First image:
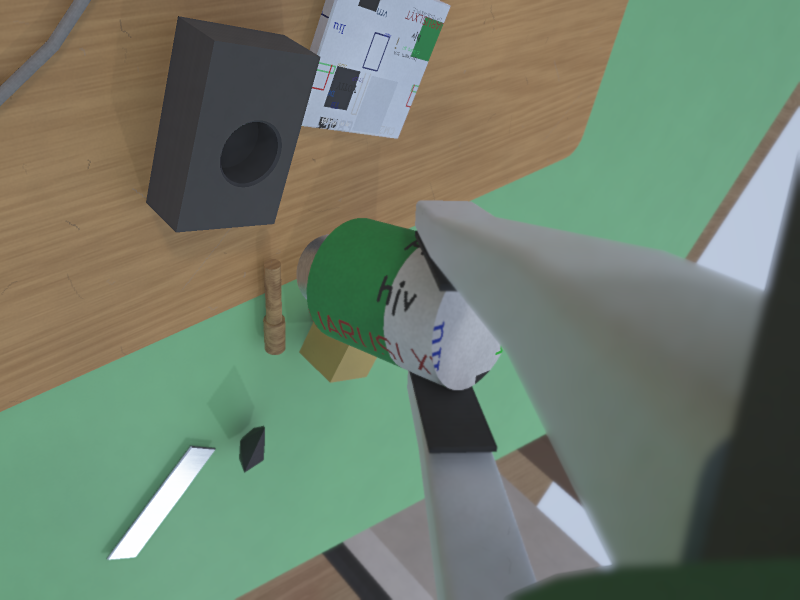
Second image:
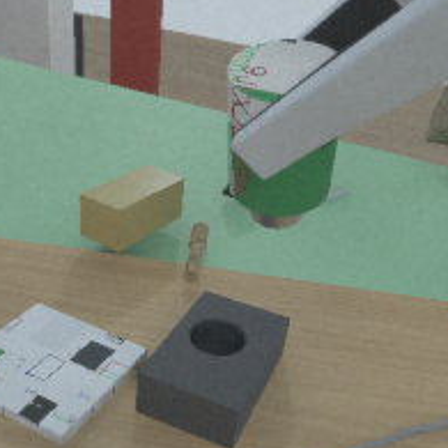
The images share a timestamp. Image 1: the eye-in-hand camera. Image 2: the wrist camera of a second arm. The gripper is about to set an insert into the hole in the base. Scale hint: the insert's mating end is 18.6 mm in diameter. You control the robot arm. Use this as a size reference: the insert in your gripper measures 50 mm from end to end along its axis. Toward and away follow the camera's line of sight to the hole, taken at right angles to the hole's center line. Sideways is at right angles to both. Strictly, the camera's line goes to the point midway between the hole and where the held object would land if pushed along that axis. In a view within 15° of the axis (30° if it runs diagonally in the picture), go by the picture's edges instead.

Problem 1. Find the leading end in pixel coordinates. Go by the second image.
(276,210)
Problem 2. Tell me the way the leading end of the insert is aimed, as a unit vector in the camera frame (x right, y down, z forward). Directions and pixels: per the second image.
[0.06, 0.63, 0.78]
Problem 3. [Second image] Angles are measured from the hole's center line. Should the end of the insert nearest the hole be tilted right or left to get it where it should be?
left
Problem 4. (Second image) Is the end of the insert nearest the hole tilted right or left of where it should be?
right
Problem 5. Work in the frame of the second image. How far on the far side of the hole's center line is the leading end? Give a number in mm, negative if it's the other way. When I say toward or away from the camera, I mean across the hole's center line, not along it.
4
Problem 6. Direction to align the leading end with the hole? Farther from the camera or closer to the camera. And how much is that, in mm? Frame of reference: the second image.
closer, 4 mm
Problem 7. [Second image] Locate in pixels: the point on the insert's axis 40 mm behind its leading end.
(285,103)
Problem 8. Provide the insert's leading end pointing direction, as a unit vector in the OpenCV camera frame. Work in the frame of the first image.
[-0.75, -0.26, 0.61]
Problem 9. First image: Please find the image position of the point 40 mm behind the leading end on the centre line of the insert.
(441,309)
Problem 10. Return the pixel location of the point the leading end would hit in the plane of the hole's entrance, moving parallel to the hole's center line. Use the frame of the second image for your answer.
(253,336)
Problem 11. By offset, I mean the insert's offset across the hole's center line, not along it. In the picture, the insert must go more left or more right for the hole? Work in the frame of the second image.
More left
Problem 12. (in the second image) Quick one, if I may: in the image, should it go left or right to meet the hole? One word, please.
left
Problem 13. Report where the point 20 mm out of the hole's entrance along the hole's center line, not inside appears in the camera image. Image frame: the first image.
(290,184)
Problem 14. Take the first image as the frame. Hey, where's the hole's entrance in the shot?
(251,154)
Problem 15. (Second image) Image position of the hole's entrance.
(217,336)
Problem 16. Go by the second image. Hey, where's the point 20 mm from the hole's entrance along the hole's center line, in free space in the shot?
(223,292)
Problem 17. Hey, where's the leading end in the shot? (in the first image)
(322,268)
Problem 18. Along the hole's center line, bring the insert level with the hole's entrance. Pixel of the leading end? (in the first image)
(213,175)
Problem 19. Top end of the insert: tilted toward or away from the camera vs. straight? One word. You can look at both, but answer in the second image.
toward
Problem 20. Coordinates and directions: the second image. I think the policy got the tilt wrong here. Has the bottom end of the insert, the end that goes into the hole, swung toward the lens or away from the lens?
away
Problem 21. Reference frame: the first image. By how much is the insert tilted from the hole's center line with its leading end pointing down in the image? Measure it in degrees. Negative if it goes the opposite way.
15.7
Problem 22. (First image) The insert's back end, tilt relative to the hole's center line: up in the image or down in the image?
up
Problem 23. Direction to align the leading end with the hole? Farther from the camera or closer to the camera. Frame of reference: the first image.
farther
